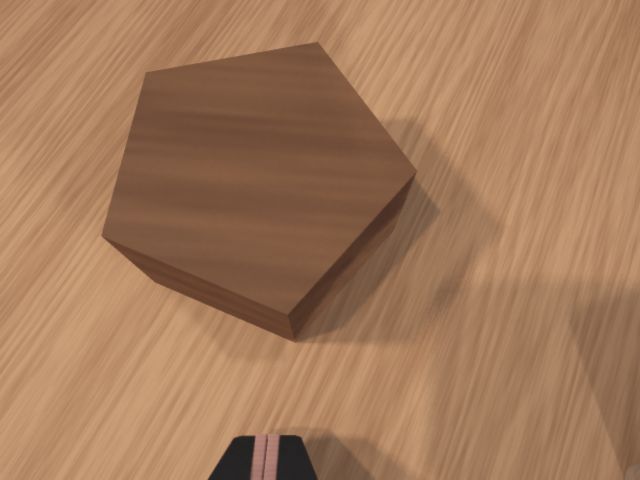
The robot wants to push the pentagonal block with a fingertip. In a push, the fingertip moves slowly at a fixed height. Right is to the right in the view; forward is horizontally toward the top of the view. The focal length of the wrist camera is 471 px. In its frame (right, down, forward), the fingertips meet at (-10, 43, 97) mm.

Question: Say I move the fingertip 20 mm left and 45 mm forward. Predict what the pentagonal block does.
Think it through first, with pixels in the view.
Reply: The push goes from (269, 447) to (192, 243).
In the view, it goes mostly up.
The center of mass is at (263, 193). Projected to the push's height, it's at (264, 199).
The push's line passes left of the center of mass.
Pushing up, left of the center of mass, turns it clockwise.
Answer: It slides, and turns clockwise by about 20° (seen from above).

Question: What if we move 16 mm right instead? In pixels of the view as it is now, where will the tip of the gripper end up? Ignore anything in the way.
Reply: (346, 447)
